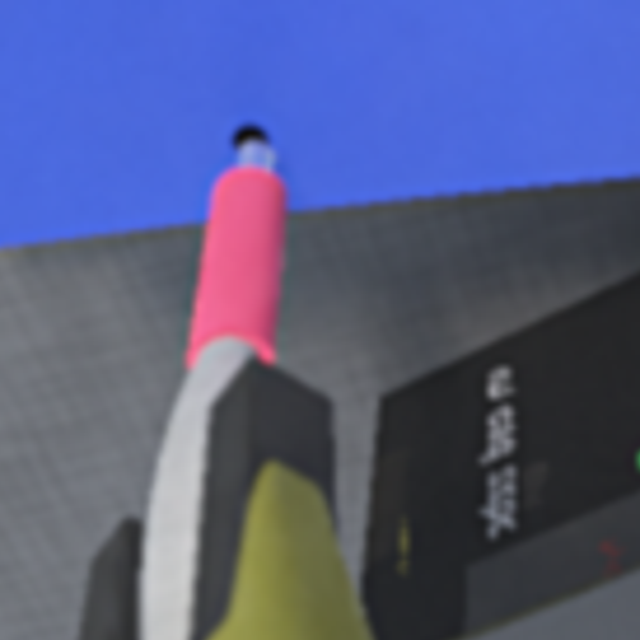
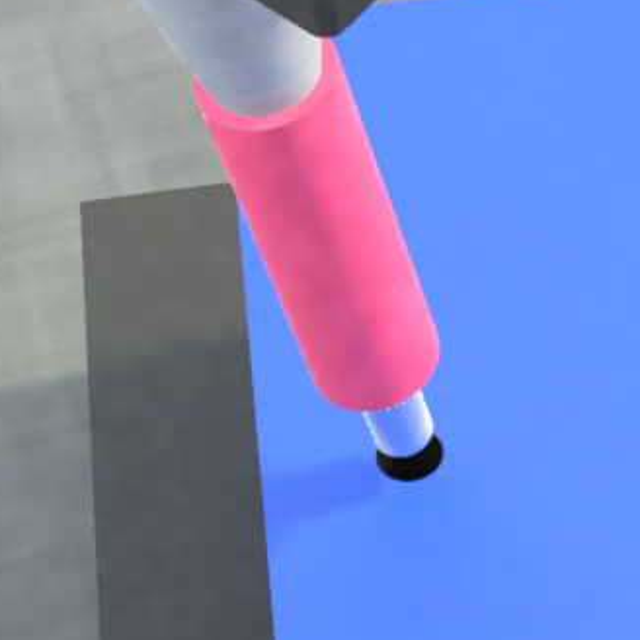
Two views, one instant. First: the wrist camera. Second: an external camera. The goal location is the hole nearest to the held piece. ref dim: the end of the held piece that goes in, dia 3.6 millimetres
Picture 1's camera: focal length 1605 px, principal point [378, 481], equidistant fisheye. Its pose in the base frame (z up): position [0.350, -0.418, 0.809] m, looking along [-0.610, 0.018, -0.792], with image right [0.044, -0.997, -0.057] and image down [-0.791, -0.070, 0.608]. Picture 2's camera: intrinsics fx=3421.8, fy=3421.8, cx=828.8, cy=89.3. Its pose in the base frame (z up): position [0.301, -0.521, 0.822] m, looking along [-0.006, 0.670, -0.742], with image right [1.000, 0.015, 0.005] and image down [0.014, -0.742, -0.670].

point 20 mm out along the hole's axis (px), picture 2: [379, 244]
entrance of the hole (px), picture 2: [409, 453]
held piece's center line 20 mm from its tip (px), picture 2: [327, 234]
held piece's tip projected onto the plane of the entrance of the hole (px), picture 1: [260, 141]
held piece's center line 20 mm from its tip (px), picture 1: [242, 267]
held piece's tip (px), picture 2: [403, 432]
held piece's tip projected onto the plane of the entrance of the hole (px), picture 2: [409, 467]
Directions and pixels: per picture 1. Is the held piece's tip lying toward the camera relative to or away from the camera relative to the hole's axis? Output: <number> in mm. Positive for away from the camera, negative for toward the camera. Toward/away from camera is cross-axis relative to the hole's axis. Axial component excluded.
-0.3
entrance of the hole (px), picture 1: [250, 141]
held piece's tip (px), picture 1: [256, 155]
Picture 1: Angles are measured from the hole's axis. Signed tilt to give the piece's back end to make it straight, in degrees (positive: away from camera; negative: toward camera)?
-5.9°
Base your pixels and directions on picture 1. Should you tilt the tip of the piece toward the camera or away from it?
away
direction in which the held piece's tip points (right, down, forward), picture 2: [0.11, 0.62, 0.77]
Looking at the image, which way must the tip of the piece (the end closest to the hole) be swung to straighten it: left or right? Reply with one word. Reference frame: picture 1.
right
